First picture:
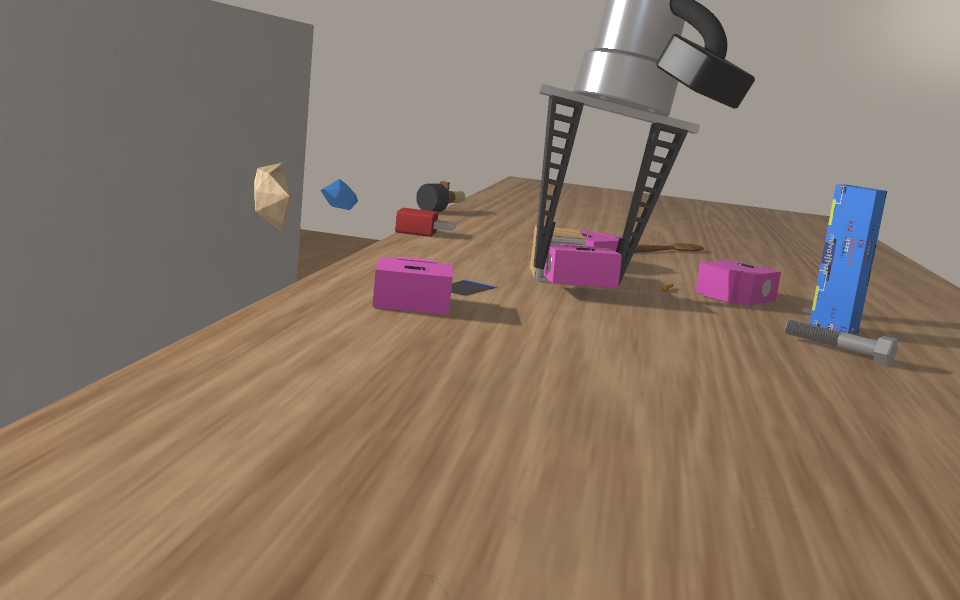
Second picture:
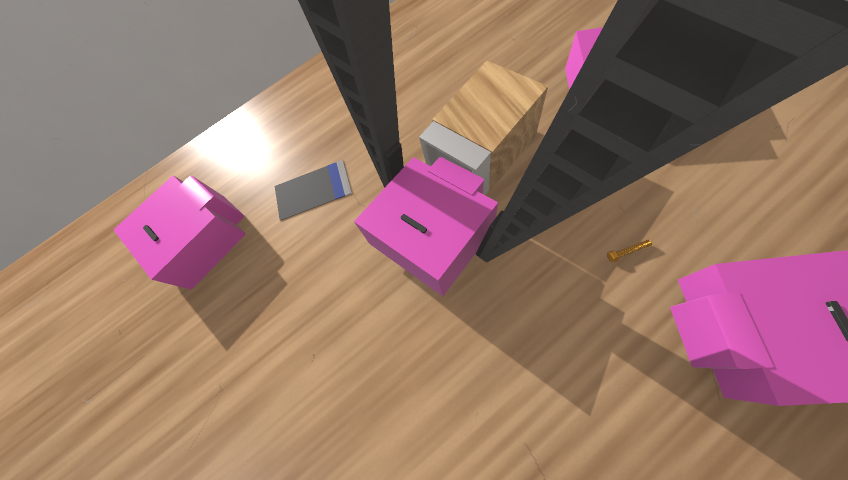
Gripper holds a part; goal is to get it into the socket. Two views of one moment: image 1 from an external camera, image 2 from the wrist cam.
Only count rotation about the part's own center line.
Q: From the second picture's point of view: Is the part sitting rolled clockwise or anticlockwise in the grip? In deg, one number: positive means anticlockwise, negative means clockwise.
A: 9
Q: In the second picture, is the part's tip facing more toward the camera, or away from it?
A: away
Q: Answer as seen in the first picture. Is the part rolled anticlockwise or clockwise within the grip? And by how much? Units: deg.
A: anticlockwise, 9°
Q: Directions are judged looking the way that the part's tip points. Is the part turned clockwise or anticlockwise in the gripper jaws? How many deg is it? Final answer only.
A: anticlockwise, 9°
